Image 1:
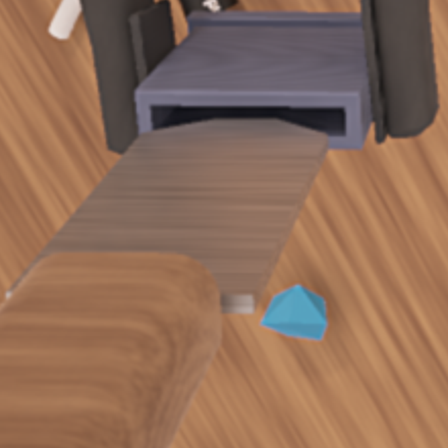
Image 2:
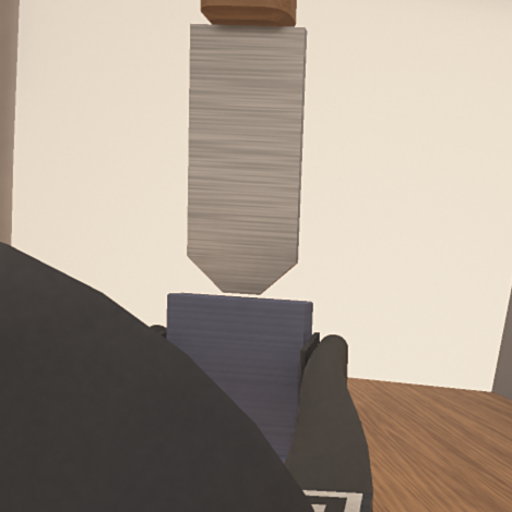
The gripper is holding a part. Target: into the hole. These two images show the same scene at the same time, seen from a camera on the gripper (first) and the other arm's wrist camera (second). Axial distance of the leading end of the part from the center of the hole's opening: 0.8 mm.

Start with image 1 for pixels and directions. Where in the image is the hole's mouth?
(248, 121)
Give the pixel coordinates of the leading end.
(247, 122)
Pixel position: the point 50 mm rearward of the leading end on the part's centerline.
(153, 267)
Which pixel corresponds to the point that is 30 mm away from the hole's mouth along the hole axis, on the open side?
(198, 197)
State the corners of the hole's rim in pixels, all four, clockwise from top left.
(149, 105), (345, 106), (346, 136), (152, 135)
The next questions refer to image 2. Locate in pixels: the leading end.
(241, 293)
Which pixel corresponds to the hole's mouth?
(241, 297)
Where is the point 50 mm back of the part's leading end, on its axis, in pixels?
(247, 70)
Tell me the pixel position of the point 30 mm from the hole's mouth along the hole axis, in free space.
(244, 166)
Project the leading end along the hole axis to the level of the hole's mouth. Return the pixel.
(241, 297)
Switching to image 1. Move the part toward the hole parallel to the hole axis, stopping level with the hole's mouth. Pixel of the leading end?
(248, 121)
